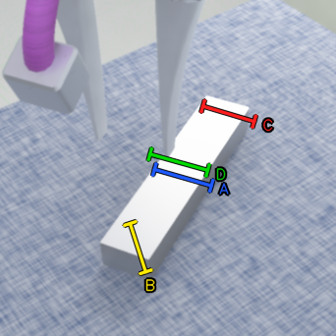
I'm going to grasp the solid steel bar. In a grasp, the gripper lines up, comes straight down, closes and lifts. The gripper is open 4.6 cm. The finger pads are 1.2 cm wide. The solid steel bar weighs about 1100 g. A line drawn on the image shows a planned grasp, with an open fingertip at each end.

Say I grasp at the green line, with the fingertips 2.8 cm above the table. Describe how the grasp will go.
The fingers miss it, and close on air.
